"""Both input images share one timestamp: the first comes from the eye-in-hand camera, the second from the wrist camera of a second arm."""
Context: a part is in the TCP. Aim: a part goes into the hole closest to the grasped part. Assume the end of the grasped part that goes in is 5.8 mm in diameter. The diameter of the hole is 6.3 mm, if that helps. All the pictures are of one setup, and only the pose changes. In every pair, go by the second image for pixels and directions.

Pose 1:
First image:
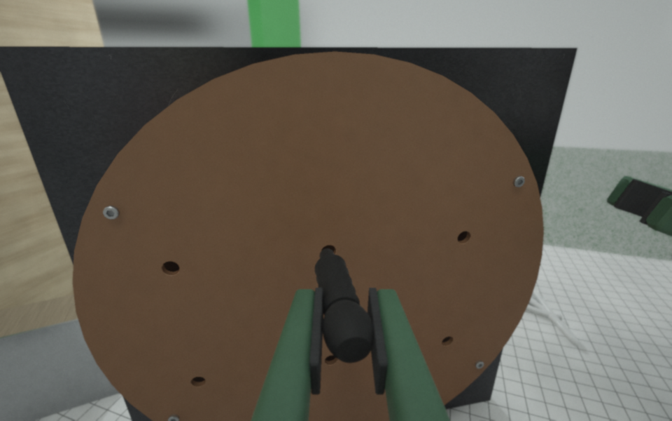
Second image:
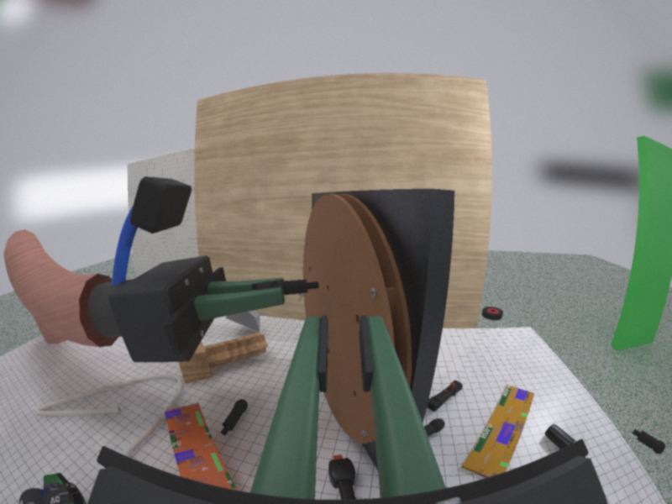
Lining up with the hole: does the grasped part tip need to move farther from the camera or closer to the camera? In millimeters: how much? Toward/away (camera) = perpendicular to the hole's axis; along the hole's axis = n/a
0.9 mm closer
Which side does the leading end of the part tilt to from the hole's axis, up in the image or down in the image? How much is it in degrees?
0 degrees
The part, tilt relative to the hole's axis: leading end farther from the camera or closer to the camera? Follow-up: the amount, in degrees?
1 degree closer
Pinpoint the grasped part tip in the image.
(318, 284)
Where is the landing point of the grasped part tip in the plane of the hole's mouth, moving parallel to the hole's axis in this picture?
(326, 284)

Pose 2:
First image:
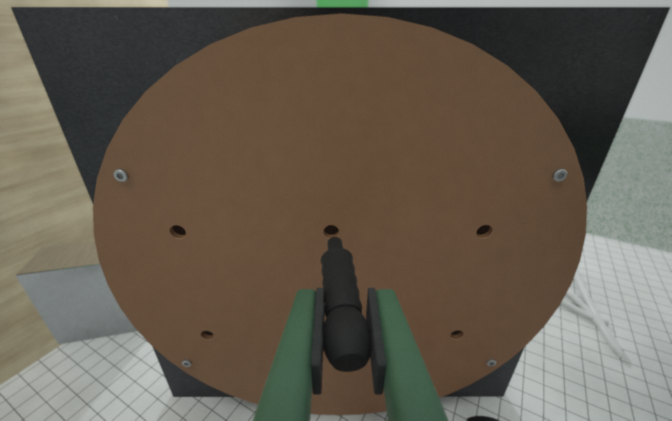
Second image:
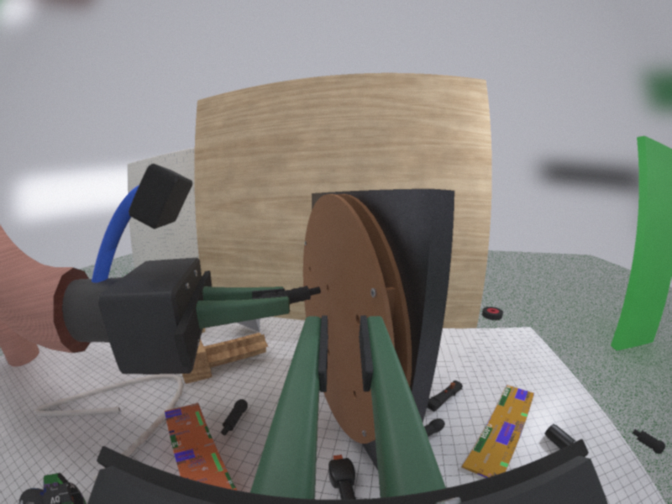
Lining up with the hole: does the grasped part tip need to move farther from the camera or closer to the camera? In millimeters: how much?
1.2 mm farther
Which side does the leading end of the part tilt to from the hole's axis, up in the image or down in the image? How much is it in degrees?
7 degrees up
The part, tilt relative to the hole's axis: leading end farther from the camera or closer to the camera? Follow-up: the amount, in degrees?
3 degrees farther
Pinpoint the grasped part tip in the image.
(319, 289)
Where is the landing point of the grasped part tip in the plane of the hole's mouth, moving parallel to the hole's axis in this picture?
(328, 289)

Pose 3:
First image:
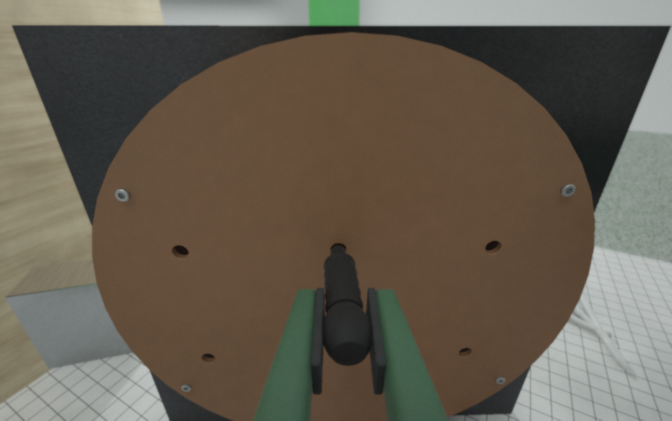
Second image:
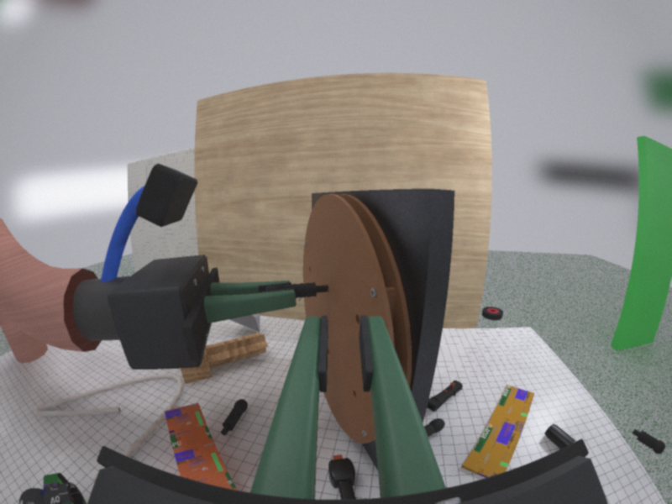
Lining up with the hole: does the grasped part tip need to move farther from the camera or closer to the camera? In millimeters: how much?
0.2 mm closer
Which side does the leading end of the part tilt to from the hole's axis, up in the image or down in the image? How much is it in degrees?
1 degree down
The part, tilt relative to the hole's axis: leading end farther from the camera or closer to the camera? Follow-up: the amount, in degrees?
2 degrees farther
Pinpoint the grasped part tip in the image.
(326, 288)
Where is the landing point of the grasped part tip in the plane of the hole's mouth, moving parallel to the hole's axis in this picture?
(327, 288)

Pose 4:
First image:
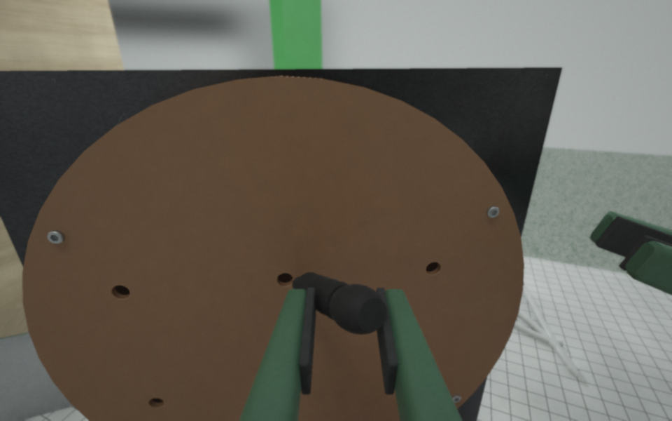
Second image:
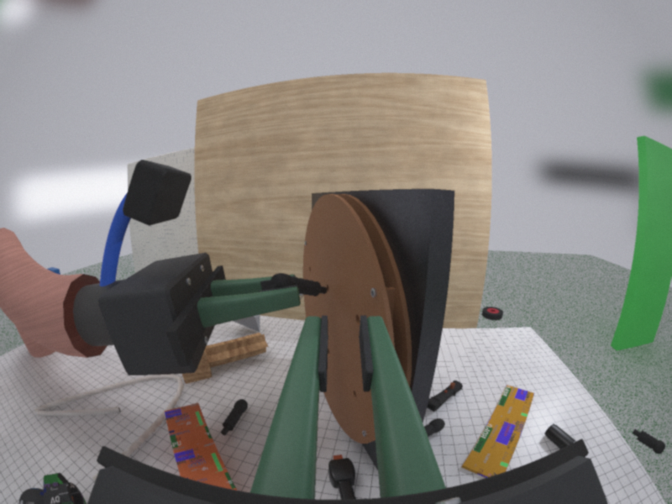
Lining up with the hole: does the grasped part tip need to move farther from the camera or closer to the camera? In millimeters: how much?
5.3 mm farther
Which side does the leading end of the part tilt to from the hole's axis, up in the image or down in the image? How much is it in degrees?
12 degrees down
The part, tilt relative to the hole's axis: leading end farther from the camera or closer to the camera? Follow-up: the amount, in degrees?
31 degrees farther
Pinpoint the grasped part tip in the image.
(324, 290)
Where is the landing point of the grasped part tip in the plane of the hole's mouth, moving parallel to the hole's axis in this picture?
(329, 289)

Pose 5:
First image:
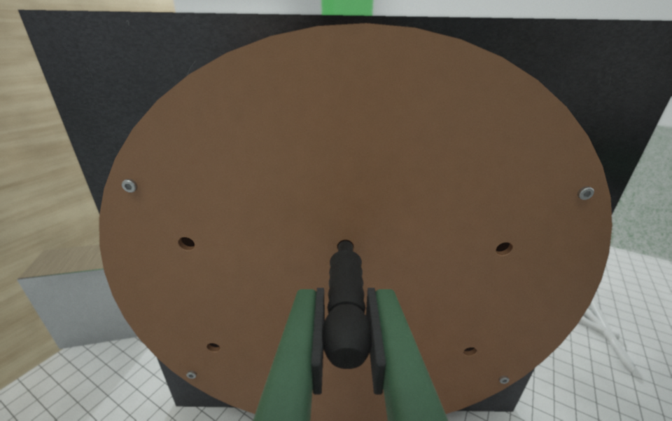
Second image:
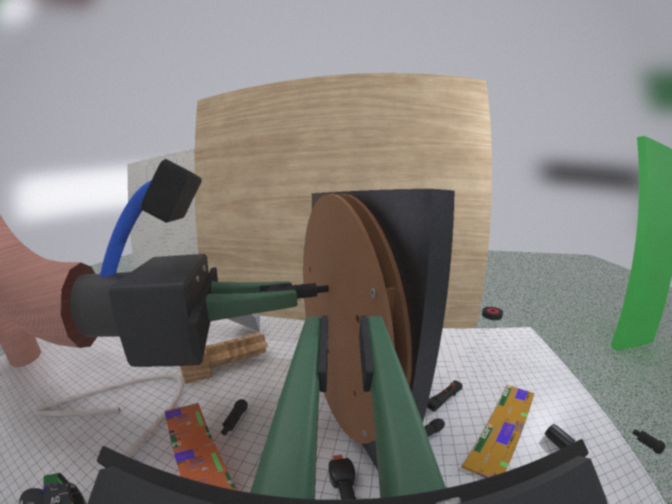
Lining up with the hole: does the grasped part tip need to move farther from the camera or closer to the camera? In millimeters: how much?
0.0 mm
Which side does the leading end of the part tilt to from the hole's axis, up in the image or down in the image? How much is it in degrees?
0 degrees
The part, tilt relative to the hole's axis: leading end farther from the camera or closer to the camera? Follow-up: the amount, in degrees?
1 degree closer
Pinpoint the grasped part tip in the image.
(327, 288)
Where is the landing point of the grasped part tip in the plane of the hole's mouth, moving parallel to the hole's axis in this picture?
(327, 288)

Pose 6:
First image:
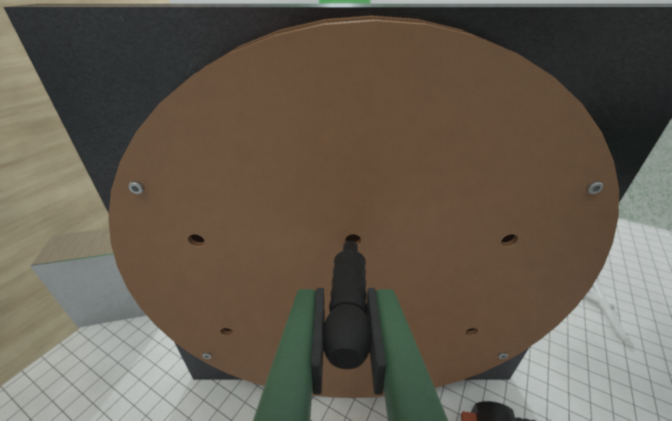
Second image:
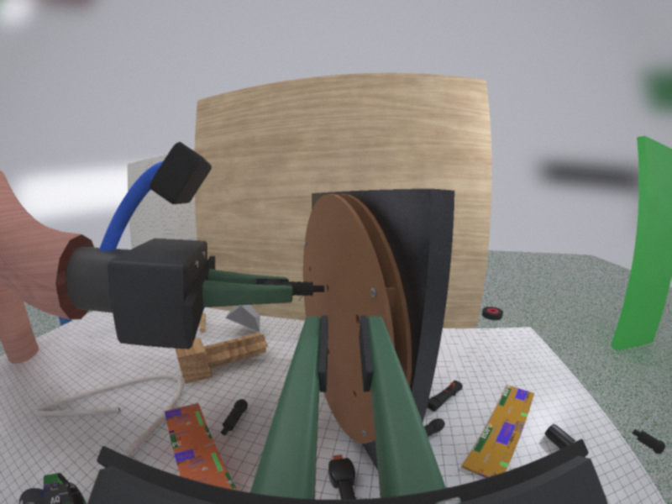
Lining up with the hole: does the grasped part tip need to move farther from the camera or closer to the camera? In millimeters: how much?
1.2 mm closer
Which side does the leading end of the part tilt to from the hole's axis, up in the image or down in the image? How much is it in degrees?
6 degrees down
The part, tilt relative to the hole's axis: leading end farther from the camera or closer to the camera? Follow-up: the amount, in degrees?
1 degree closer
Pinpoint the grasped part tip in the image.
(323, 288)
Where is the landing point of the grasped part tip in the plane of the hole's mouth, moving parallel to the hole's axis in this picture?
(327, 288)
